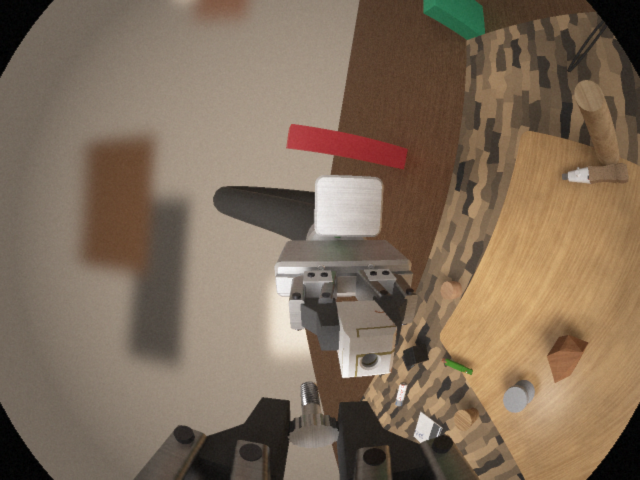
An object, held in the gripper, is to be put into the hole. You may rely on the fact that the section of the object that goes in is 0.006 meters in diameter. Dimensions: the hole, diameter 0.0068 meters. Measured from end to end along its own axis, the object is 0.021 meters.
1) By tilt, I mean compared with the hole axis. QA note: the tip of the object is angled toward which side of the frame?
Left
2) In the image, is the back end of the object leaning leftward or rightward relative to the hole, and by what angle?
Rightward, 4°
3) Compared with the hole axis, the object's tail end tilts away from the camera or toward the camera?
Away
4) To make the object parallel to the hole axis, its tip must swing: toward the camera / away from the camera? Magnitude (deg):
8° away
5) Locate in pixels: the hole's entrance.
(370,361)
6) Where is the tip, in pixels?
(308,386)
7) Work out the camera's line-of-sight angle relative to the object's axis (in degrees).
47
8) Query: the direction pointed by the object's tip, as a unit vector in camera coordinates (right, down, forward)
[-0.11, -0.17, 0.98]
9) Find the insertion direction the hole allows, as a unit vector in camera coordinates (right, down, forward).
[-0.02, -0.04, 1.00]
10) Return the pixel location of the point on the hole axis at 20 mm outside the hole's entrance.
(384,394)
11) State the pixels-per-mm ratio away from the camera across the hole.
2.0
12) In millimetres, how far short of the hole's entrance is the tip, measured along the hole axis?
11 mm
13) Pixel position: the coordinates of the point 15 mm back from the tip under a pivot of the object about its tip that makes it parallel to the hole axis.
(307,417)
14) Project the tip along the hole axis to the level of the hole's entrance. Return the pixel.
(309,369)
